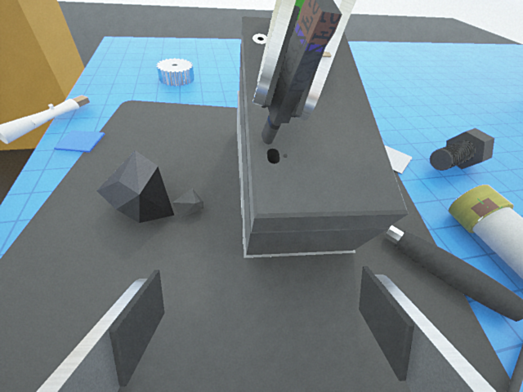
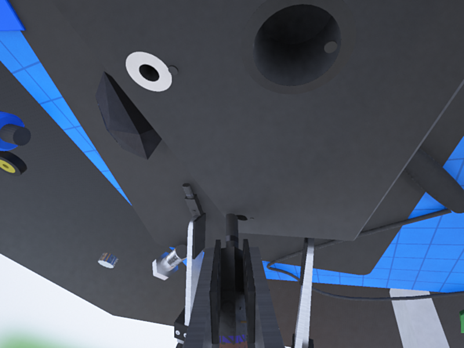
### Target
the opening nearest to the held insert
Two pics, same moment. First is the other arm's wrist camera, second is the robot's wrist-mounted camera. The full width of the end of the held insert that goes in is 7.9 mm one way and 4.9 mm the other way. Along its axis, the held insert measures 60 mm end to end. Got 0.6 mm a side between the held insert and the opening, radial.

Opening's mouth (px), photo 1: [273, 156]
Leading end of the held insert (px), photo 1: [266, 138]
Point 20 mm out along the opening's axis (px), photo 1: [280, 127]
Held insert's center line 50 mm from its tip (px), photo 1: [311, 36]
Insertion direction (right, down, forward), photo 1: [-0.10, 0.45, 0.89]
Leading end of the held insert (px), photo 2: [231, 216]
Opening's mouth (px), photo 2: [241, 217]
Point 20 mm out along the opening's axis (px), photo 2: [236, 256]
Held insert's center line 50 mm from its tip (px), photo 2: [233, 339]
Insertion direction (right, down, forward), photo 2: [0.14, -0.87, 0.48]
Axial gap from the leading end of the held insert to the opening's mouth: 2.4 mm
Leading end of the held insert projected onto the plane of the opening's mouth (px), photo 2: [232, 211]
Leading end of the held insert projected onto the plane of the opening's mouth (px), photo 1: [266, 141]
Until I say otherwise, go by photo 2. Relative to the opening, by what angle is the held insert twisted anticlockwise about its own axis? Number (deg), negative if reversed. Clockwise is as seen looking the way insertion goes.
11
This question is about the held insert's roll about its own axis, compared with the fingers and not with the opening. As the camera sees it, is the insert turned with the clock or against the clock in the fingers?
against
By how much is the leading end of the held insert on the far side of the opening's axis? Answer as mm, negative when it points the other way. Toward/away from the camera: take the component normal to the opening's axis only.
-7.6
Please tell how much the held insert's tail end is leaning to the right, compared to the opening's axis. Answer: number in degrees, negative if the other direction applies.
9
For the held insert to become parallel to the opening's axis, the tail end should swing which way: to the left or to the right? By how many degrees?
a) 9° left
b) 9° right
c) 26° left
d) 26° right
a
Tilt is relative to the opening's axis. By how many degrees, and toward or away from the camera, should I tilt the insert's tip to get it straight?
3 degrees, toward the camera.
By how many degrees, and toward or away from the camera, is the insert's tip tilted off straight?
3 degrees, away from the camera.
